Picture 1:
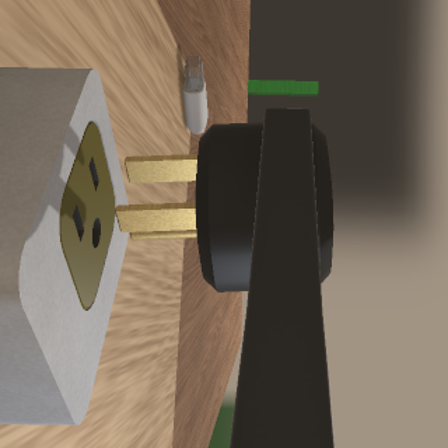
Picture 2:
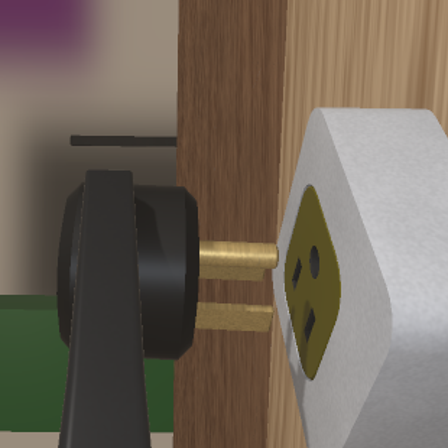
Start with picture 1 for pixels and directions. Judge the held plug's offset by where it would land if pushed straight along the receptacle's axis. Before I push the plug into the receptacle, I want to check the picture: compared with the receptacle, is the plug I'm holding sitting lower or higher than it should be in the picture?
higher
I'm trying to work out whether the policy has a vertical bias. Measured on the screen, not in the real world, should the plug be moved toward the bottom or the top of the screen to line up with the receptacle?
Bottom
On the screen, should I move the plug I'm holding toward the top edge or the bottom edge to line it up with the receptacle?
bottom
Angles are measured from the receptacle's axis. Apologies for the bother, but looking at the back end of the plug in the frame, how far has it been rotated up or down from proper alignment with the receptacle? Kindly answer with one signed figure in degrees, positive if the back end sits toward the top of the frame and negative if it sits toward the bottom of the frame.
+3°
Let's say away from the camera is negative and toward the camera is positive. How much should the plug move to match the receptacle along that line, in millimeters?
+0.9 mm
